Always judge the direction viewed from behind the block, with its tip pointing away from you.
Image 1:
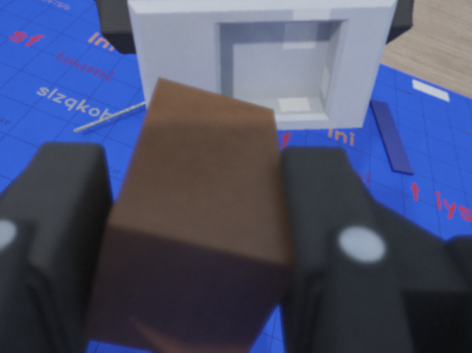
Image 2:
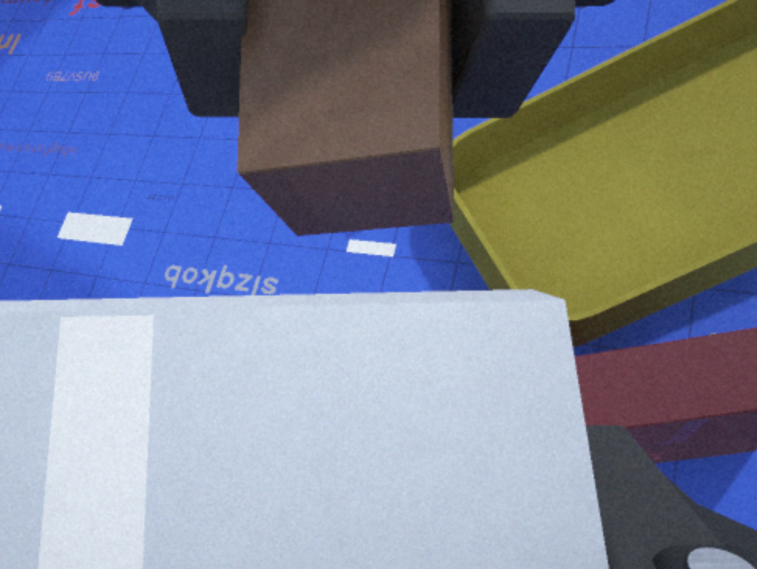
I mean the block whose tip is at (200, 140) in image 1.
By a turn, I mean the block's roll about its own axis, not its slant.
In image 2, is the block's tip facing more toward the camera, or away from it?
toward

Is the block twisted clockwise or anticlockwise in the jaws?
clockwise

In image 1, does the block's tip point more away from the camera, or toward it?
away
